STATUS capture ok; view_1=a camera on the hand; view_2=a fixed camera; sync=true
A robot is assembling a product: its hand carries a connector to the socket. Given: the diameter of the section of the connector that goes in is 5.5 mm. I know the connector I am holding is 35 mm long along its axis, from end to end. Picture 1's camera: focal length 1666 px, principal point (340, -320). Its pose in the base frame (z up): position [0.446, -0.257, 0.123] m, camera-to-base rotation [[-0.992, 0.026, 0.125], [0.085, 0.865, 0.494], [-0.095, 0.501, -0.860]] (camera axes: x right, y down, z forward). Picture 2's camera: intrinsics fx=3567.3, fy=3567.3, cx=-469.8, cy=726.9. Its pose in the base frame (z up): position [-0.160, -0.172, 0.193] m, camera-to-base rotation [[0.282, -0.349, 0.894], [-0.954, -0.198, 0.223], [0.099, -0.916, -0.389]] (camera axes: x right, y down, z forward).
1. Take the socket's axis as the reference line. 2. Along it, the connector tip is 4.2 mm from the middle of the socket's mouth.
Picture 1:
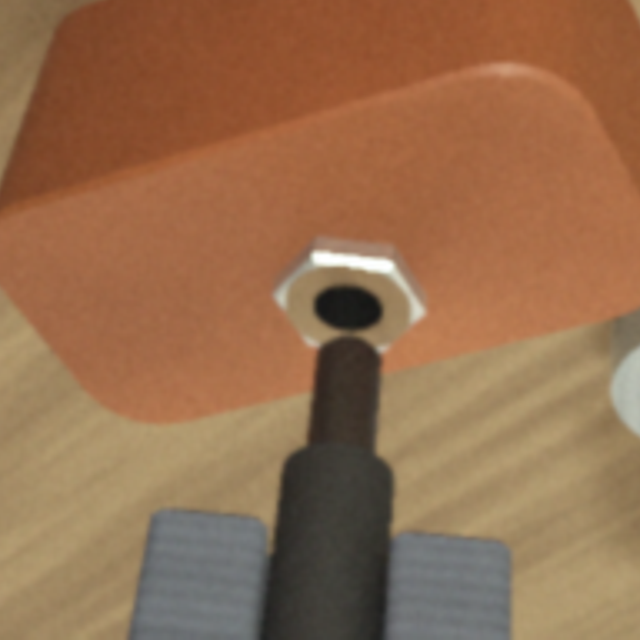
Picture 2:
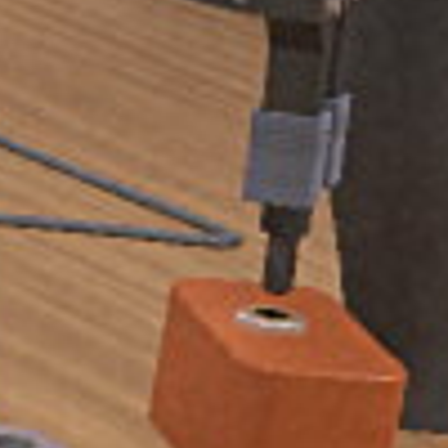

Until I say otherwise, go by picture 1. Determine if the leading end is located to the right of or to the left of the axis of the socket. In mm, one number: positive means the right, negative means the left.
0.5
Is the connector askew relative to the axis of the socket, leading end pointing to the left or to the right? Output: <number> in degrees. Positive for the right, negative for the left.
-1
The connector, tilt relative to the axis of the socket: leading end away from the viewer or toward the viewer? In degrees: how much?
Toward, 3 degrees
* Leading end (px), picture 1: (350, 349)
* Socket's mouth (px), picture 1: (348, 308)
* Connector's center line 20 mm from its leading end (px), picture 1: (326, 593)
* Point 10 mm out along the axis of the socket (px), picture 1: (336, 412)
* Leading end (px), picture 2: (276, 292)
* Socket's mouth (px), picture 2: (271, 314)
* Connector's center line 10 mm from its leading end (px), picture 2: (283, 236)
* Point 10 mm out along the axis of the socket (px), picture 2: (282, 259)
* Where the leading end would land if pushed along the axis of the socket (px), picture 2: (272, 315)
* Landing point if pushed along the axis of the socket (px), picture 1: (354, 307)
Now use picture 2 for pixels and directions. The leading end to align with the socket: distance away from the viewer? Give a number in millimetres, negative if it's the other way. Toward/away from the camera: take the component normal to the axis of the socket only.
0.6
